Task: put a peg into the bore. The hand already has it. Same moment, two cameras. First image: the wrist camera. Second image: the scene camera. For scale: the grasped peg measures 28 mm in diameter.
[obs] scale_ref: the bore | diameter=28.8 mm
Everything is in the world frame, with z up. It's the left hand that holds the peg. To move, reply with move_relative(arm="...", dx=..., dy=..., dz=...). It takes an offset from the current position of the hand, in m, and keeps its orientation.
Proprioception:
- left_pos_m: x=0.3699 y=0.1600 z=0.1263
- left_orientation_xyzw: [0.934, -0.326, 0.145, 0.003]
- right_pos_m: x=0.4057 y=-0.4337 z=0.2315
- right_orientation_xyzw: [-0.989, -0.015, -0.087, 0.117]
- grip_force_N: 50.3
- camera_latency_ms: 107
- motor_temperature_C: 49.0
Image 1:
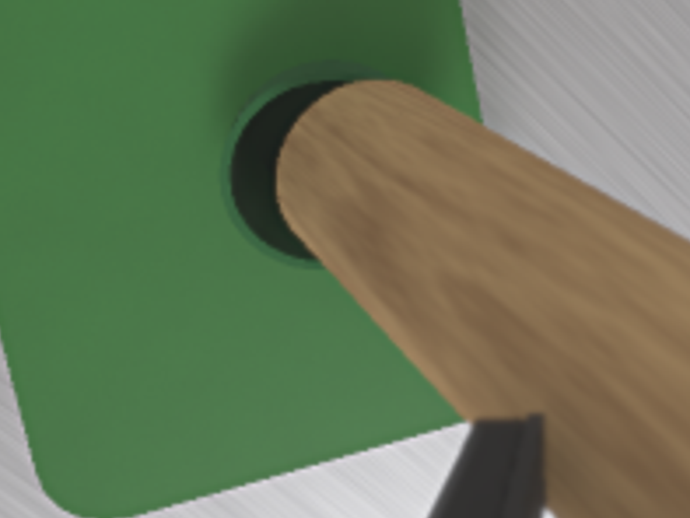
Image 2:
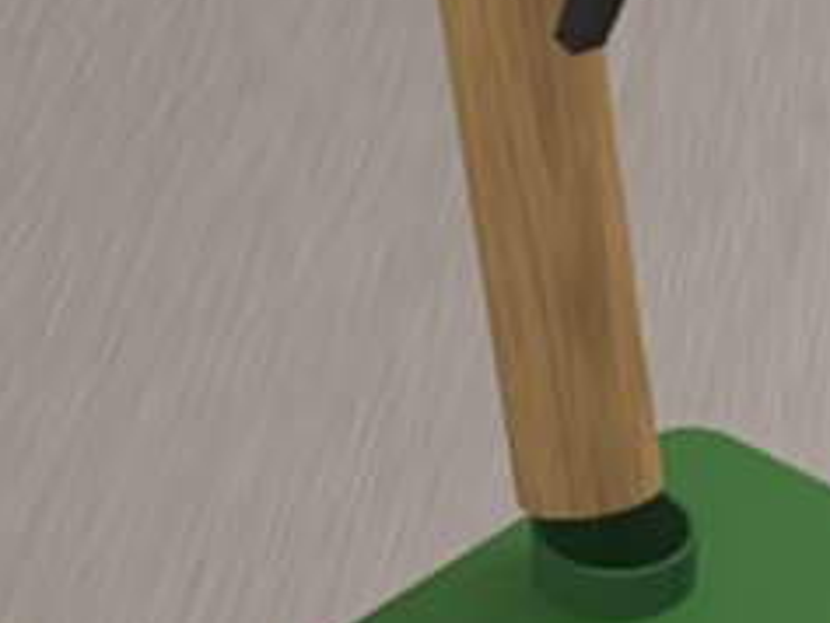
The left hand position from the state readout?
x=0.3699 y=0.1600 z=0.1263
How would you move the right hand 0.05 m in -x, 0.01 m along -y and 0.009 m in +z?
move_relative(arm="right", dx=-0.0500, dy=-0.0100, dz=0.0090)
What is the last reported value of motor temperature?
49.0 C
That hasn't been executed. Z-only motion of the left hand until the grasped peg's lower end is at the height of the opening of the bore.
move_relative(arm="left", dx=0.0000, dy=0.0000, dz=-0.0052)
